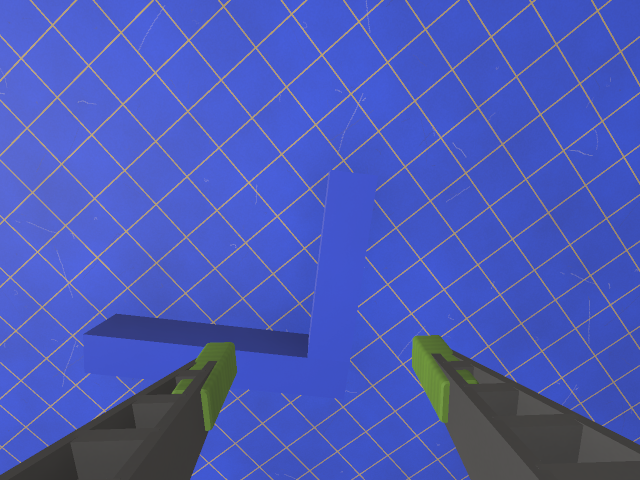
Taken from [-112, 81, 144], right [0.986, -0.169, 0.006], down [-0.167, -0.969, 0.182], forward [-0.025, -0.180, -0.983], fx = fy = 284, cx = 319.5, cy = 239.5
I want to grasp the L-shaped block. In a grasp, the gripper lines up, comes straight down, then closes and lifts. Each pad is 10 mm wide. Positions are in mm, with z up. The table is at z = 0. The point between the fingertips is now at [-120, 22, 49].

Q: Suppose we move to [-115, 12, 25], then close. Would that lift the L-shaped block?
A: No.
